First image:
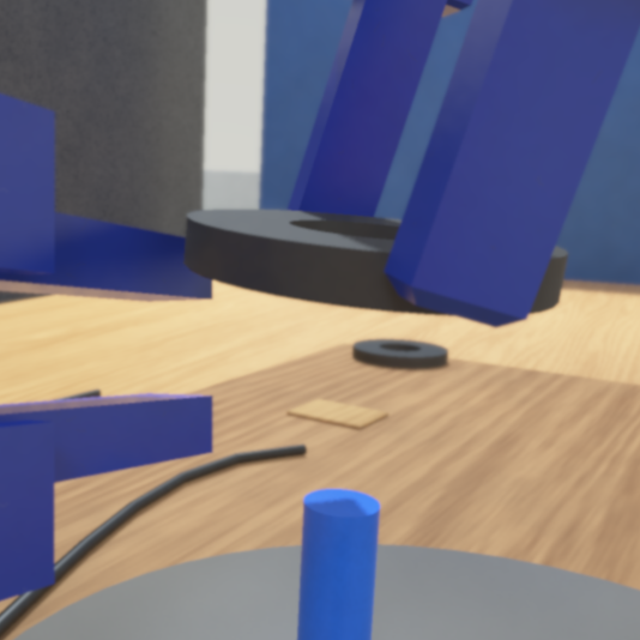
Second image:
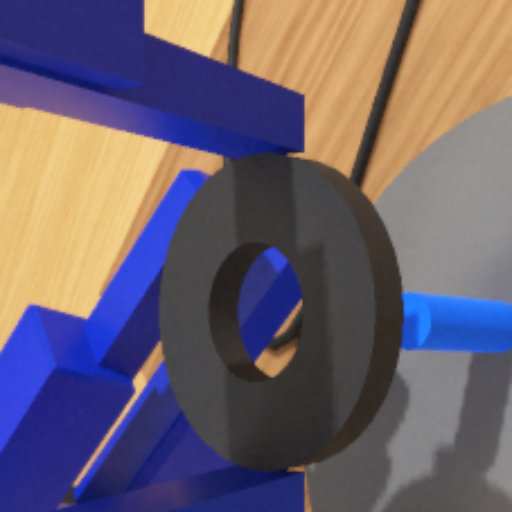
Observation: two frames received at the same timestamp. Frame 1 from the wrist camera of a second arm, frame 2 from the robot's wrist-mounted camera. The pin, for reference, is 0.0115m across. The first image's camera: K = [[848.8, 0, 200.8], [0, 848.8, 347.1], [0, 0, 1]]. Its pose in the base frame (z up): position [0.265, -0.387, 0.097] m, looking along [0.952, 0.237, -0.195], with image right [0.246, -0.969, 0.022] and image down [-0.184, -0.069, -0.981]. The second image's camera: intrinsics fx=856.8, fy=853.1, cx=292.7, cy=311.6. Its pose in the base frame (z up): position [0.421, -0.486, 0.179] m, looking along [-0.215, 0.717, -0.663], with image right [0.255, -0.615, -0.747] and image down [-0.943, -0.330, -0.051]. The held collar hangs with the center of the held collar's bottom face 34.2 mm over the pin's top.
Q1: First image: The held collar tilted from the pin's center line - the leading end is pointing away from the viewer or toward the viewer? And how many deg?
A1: 2° away

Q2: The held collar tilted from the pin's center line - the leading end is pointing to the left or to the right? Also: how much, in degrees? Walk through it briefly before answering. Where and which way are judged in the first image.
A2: Leading end at [364, 277]
10 mm back along its center line: [373, 207]
If it were straight, that would be at [368, 207]
The difference has a component of 4.8 px to the right
At about 7.21 px/mm, that's 4.8 / 7.21 = 0.7 mm
Its tail end leans asin(0.7 / 10) = 4° that way, so its leading end points to the left
Final answer: 4° left

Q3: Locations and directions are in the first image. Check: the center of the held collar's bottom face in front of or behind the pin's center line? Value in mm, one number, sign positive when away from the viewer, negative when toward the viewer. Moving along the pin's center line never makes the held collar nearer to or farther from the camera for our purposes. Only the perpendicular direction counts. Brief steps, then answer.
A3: The first image: leading end at [364, 277], pin at [341, 502]
The second image: leading end at [282, 312], pin at [408, 321]
Let g be the gap along the axis, d the offset away from the first image's camera, and s the offset to the right in the first image
s ≈ 1.4 mm
In the first image it looks 32.1 mm out along the axis: 0.93 g + 0.36 d = 32.1
In the second image it looks -0.1 mm across the axis (down is positive): -0.97 d + 0.23 s = -0.1
Solving: g = 34.3 mm, d = 0.4 mm
Final answer: +0.4

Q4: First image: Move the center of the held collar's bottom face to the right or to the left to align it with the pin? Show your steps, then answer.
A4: Leading end at [364, 277], pin at [341, 502]
Gap along the axis ≈ 34.2 mm
Pushed straight on, it lands at [350, 502]
Its miss has a component of 9.3 px to the right
Scale that way ≈ 6.71 px/mm
Offset = 9.3 / 6.71 = 1.4 mm
Final answer: Left
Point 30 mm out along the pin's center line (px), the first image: [352, 306]
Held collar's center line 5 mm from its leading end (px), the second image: [261, 312]
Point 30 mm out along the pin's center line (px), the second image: [295, 313]
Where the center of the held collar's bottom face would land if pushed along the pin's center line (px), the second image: [413, 320]

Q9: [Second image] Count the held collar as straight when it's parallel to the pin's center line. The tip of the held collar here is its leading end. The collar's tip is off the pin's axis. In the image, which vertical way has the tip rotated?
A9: Up

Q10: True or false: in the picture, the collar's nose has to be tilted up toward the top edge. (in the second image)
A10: False
